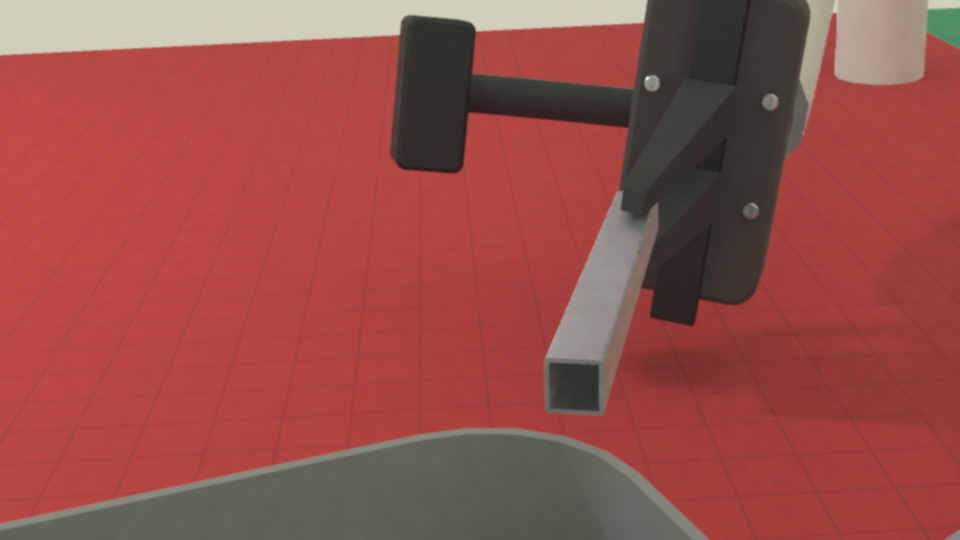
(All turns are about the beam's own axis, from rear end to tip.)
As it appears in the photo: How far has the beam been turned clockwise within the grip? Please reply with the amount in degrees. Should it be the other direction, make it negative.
-8

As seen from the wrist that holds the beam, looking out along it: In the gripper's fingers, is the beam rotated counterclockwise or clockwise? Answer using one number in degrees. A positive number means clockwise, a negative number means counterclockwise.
8

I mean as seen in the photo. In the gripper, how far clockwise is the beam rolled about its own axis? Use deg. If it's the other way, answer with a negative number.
-8

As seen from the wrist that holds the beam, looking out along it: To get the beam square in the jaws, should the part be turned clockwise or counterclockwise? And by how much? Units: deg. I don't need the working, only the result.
8° counterclockwise
